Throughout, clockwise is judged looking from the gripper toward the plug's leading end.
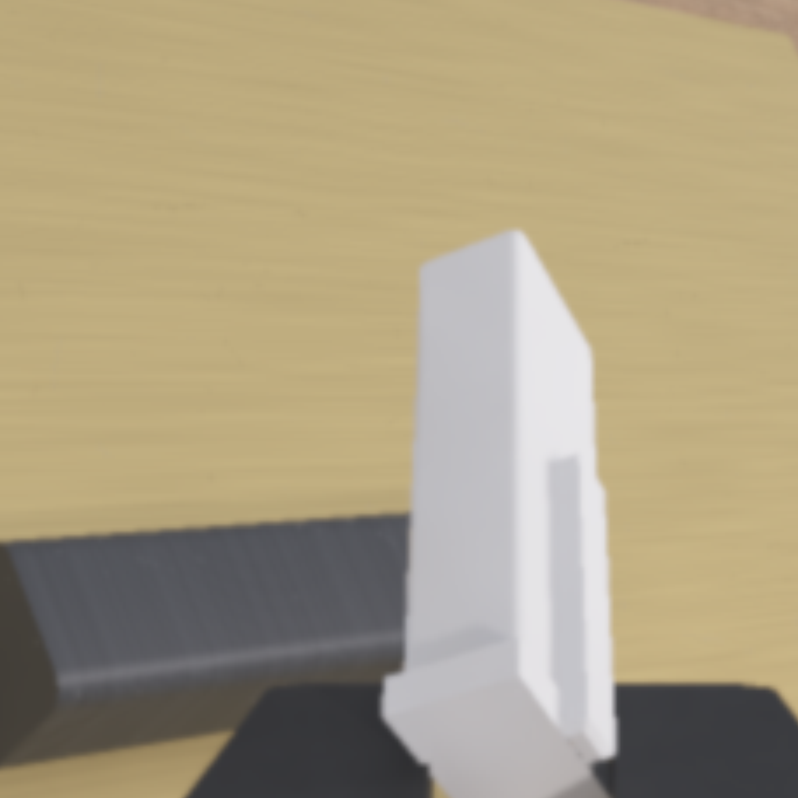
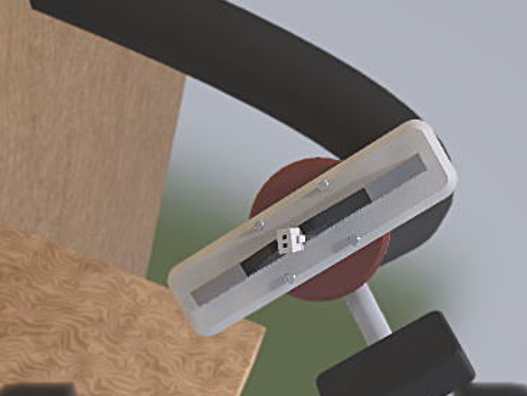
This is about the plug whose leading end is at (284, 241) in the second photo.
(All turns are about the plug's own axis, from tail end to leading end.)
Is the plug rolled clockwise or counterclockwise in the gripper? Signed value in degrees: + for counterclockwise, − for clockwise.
25
